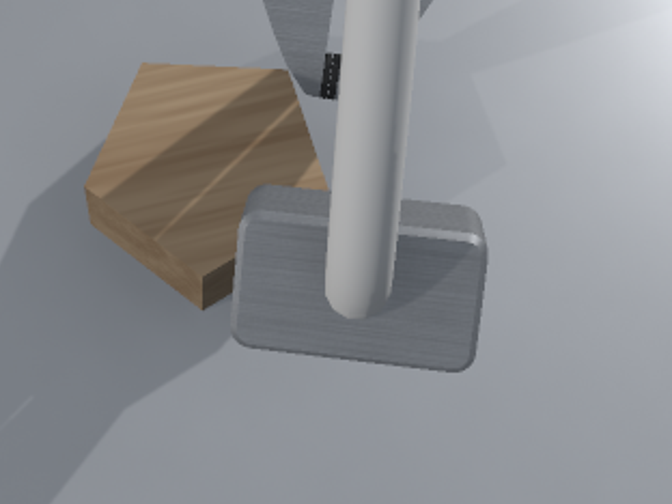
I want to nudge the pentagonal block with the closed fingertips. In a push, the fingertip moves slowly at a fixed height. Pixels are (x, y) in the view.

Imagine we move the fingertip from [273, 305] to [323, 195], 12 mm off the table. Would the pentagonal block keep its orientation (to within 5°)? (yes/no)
no
